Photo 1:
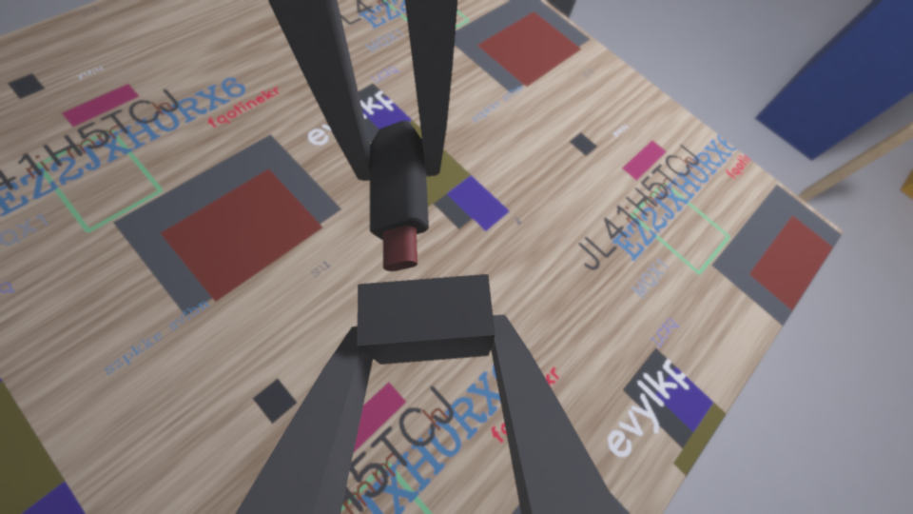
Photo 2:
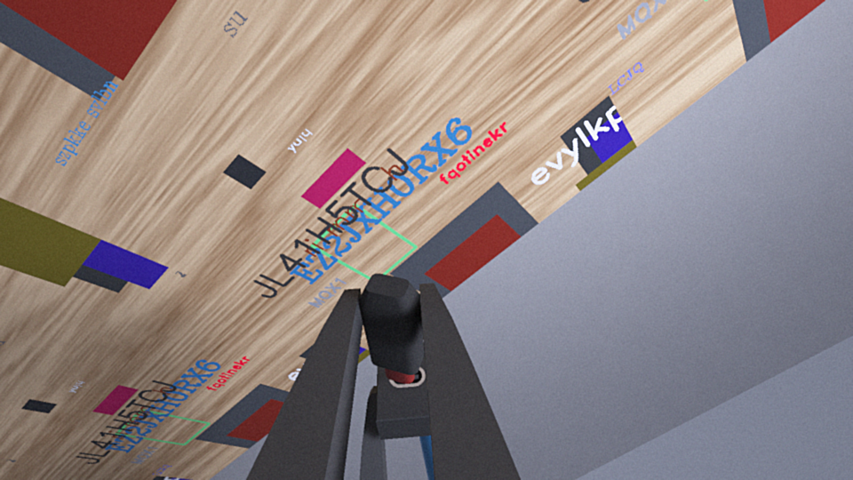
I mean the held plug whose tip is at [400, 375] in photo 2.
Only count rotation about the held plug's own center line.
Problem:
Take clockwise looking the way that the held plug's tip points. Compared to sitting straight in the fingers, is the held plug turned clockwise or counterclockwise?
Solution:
clockwise
